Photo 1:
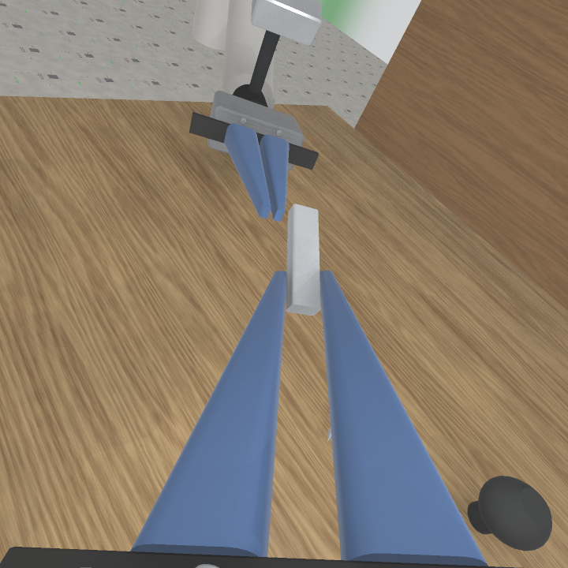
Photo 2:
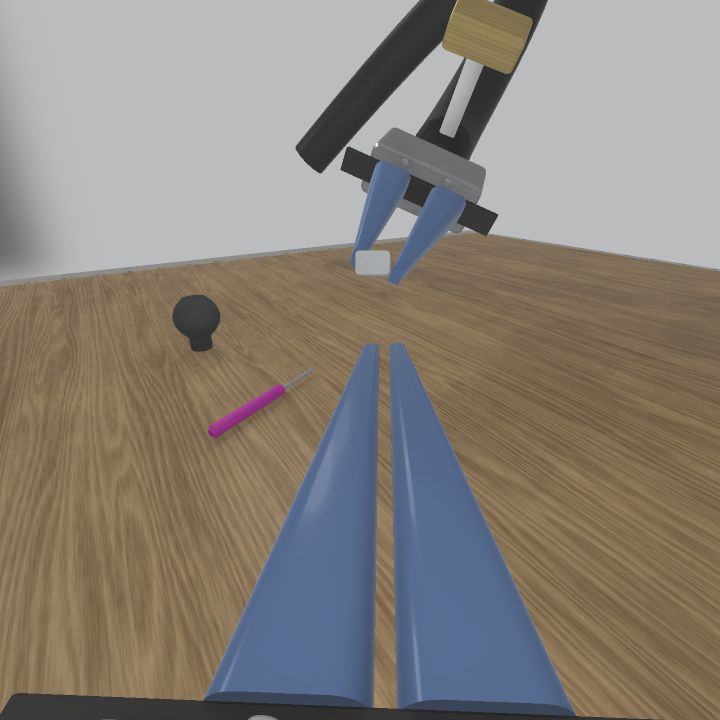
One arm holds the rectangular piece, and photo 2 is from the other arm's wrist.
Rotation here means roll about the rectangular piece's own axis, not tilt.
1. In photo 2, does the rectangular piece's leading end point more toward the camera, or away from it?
Toward
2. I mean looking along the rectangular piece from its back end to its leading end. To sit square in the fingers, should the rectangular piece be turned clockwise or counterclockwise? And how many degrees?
24 degrees counterclockwise
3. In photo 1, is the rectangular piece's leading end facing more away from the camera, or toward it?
Away
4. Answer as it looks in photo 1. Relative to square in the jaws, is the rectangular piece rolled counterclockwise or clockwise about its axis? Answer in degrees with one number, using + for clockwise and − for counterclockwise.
24
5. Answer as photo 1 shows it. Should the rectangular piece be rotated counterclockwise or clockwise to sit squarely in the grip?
Counterclockwise
